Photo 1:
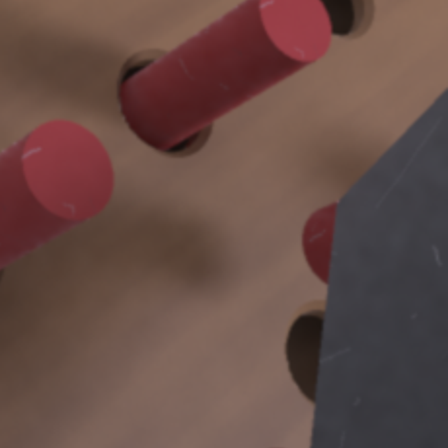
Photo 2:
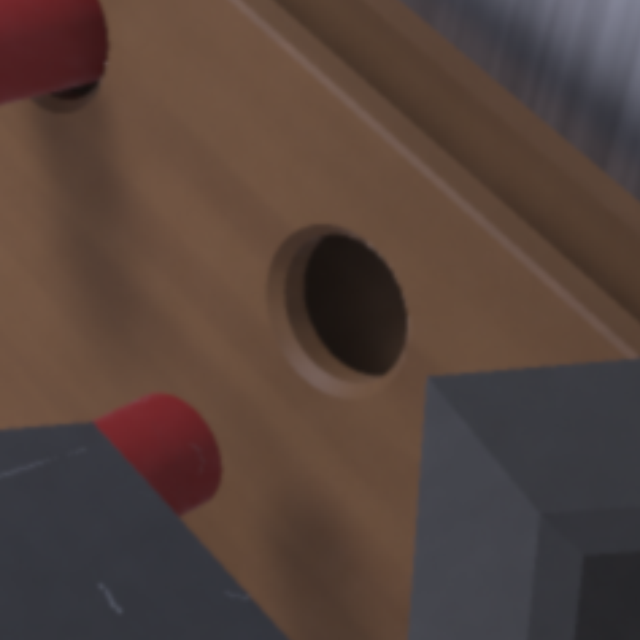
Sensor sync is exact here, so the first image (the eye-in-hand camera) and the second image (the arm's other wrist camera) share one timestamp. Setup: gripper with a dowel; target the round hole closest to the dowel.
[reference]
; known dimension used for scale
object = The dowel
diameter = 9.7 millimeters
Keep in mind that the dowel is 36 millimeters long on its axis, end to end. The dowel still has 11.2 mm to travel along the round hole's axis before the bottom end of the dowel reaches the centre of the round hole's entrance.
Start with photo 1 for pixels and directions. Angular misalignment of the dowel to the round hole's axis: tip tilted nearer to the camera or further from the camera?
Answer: Further

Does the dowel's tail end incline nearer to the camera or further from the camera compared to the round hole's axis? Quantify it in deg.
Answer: Nearer, 5 degrees

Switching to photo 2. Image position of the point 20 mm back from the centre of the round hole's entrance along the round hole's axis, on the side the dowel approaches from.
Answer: (142, 378)

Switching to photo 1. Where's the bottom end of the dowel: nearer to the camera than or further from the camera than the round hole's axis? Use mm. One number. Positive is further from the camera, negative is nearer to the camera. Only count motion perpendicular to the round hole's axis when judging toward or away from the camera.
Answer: -2.9

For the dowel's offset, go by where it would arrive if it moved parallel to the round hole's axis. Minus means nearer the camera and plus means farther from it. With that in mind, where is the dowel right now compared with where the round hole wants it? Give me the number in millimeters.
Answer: -2.9 mm

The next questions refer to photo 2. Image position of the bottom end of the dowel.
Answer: (172, 450)

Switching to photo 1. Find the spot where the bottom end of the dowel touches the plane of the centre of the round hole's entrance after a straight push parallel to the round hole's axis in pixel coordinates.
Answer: (277, 273)

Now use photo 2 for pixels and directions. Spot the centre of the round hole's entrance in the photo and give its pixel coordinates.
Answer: (335, 311)

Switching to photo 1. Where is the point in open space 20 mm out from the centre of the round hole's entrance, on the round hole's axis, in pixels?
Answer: (445, 315)

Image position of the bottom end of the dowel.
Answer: (337, 247)

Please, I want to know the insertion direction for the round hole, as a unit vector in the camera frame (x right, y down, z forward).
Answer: [-0.55, 0.37, 0.75]

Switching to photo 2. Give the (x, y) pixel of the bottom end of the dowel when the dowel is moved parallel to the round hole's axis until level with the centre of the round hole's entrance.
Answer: (274, 413)

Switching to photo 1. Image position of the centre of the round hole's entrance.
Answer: (330, 357)

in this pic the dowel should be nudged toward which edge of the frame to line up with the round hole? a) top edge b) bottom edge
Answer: b

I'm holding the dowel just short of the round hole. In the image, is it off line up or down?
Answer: up

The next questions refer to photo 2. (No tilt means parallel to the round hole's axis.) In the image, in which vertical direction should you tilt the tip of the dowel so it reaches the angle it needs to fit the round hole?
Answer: Down

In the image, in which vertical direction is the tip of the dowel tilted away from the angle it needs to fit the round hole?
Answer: Up
